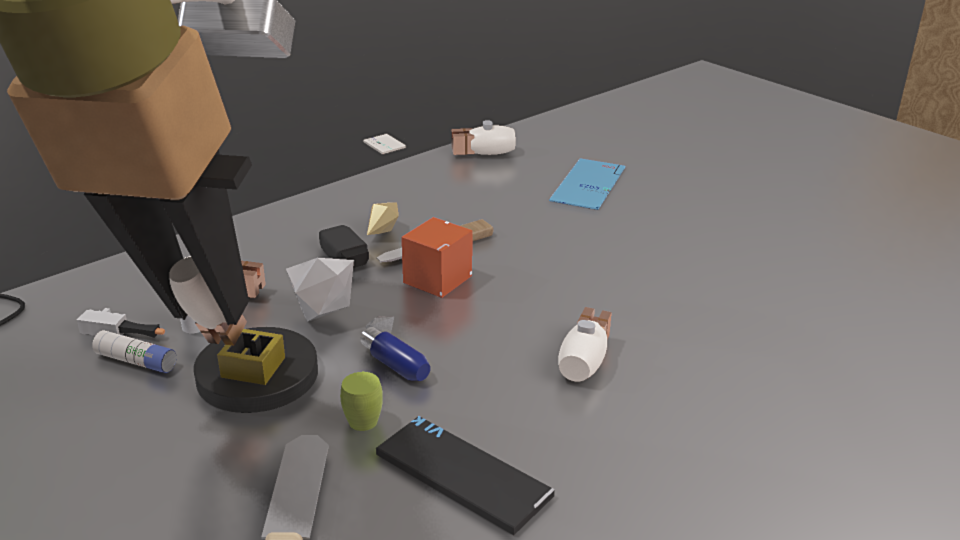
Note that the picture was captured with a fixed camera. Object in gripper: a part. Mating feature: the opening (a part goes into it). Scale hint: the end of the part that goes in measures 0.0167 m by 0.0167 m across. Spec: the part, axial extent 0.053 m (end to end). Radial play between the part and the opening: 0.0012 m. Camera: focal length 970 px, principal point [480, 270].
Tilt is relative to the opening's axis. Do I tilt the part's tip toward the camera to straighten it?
Yes.
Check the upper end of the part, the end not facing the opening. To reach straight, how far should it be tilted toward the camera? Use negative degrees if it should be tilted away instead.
-12°
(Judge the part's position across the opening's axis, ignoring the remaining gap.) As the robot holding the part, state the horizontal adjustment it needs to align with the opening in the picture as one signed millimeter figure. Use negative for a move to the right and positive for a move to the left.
-11 mm
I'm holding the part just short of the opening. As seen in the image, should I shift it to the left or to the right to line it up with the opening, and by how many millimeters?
To the right, 11 mm
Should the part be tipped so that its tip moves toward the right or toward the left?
Its tip should move toward the left.
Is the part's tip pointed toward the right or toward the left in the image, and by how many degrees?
Toward the right, 18°
